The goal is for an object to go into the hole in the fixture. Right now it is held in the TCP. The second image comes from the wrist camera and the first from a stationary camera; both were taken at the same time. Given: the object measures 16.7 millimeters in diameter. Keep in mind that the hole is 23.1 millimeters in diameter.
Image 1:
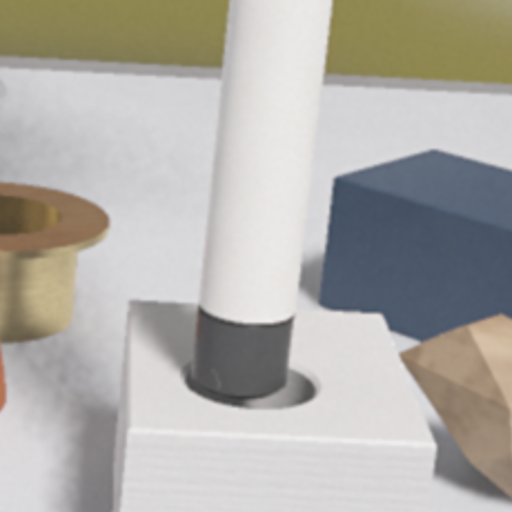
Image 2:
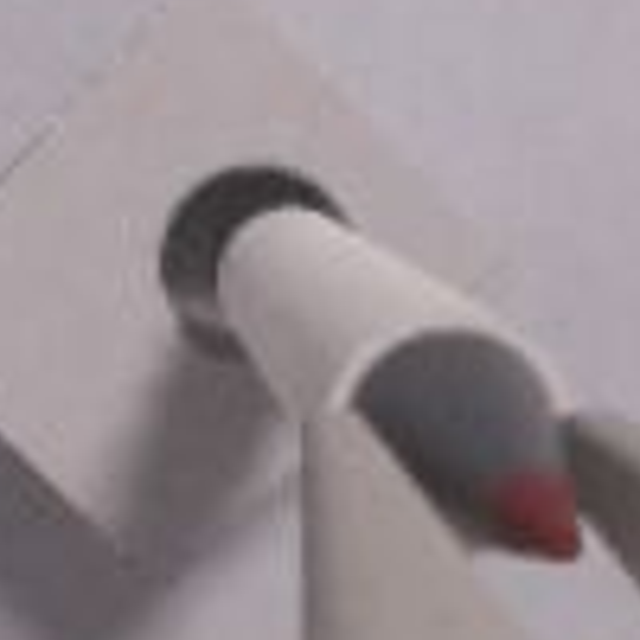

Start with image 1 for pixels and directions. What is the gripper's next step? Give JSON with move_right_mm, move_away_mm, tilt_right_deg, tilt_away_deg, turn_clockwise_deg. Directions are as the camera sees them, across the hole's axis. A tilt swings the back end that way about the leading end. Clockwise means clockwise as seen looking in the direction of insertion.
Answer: {"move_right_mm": 2.1, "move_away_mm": 1.7, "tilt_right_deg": 0, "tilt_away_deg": 0, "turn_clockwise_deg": 0}
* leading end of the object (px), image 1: (238, 381)
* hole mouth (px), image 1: (251, 380)
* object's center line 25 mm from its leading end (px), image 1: (253, 245)
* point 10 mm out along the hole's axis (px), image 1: (256, 326)
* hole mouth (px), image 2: (255, 264)
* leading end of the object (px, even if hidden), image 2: (277, 269)
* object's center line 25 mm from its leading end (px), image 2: (301, 293)
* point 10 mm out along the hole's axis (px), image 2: (263, 273)
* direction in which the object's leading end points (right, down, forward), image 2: [0.00, -0.12, 0.99]
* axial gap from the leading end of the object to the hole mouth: 0.2 mm
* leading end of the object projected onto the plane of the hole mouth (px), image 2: (277, 269)
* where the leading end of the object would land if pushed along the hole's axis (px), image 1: (238, 382)
